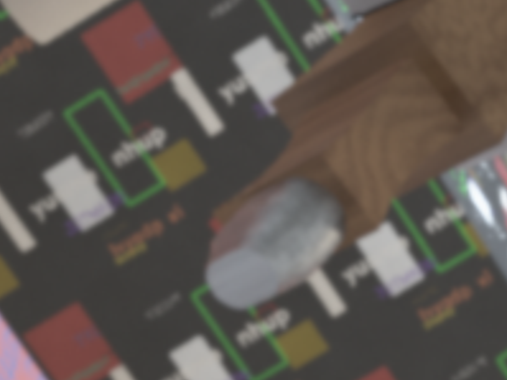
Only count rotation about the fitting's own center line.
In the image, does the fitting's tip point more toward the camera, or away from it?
toward
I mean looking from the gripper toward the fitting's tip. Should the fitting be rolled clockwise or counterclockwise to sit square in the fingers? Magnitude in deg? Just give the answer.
counterclockwise, 5°
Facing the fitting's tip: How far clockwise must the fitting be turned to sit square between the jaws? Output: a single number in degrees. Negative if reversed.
5
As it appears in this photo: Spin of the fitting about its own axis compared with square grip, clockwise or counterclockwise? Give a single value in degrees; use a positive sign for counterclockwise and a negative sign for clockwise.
5
